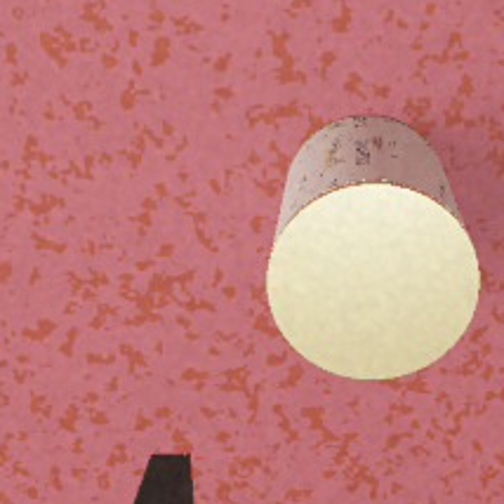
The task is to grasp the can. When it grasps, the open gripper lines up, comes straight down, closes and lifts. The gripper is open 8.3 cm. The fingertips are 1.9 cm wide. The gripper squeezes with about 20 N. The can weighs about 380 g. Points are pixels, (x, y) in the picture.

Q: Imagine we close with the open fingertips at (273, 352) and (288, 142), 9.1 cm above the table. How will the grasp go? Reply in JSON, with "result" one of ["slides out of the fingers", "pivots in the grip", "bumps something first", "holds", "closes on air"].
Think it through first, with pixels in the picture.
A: Way in: clear.
The fingers overlap it by 1.9 cm from their tips.
They meet a corner or a slope.
That's too steep for friction to hold.
Answer: {"result": "slides out of the fingers"}
